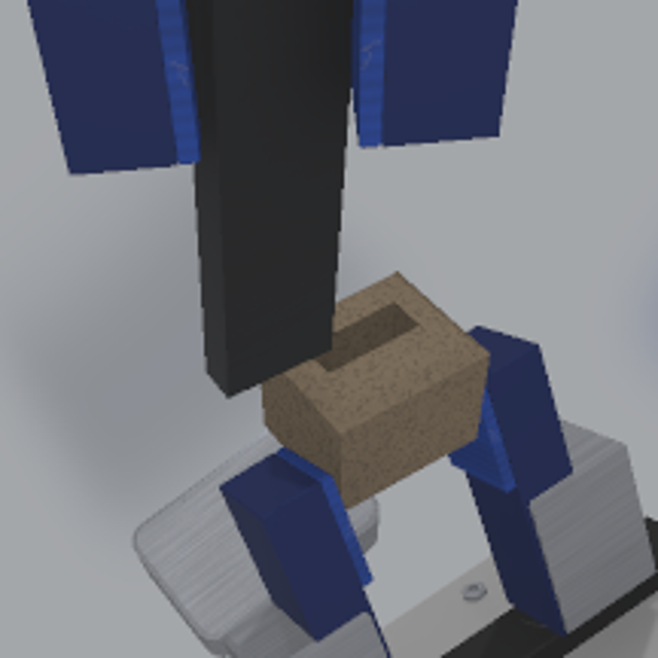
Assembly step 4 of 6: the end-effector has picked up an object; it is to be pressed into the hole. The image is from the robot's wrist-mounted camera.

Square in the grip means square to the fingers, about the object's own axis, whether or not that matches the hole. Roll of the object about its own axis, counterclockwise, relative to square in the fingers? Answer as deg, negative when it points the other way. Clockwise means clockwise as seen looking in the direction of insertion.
31

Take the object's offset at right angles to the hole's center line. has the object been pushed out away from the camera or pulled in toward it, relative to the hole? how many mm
pulled in toward the camera, 21 mm

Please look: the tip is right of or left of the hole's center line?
Left

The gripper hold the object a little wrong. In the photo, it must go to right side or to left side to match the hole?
Right side

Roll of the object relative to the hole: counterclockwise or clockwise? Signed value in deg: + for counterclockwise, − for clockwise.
0

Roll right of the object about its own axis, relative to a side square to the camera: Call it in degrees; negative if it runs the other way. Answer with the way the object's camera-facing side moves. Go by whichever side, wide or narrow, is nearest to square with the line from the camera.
33

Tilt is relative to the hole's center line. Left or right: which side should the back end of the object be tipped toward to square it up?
Left
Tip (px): [268, 362]
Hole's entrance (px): [362, 336]
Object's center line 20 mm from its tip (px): [269, 242]
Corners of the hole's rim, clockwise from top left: [304, 348], [394, 301], [420, 325], [328, 373]
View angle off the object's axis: 44 degrees
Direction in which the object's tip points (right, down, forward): [0.07, 0.60, 0.79]
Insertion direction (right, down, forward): [0.13, 0.59, 0.79]
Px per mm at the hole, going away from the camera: 4.7
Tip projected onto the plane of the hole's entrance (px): [275, 444]
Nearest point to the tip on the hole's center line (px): [364, 251]
